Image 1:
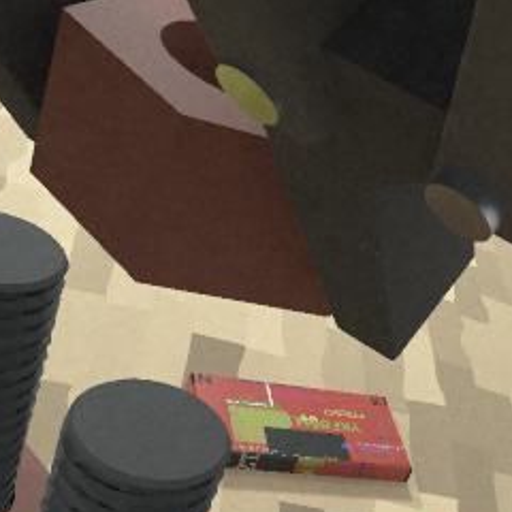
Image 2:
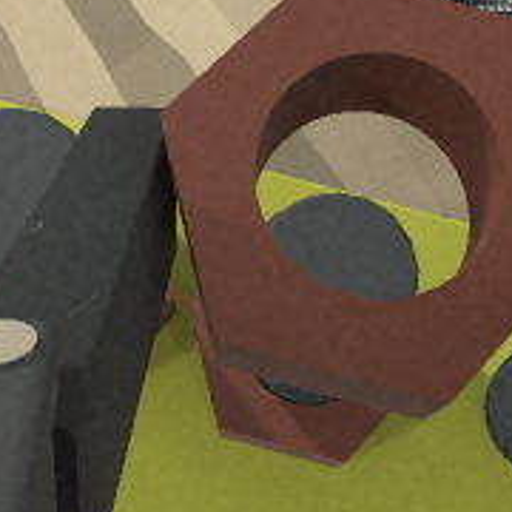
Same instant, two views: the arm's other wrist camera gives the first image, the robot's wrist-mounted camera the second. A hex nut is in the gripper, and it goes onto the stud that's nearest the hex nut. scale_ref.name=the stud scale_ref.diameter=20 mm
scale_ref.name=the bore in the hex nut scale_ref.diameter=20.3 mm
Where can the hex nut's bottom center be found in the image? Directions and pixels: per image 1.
[220, 216]

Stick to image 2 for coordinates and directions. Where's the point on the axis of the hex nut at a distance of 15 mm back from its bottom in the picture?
[377, 176]

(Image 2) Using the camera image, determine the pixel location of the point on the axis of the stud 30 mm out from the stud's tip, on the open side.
[361, 216]

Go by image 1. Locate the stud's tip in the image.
[152, 426]

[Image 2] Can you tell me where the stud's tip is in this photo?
[335, 274]

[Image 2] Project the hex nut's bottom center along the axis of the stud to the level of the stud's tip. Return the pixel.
[335, 275]

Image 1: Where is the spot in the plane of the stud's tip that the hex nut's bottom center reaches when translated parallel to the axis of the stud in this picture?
[152, 426]

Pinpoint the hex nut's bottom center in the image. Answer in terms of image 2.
[360, 216]

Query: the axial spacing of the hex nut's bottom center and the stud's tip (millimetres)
30 mm

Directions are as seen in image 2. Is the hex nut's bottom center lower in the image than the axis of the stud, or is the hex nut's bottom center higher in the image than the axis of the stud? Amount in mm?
0 mm

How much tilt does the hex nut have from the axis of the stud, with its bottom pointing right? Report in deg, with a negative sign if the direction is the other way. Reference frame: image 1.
0
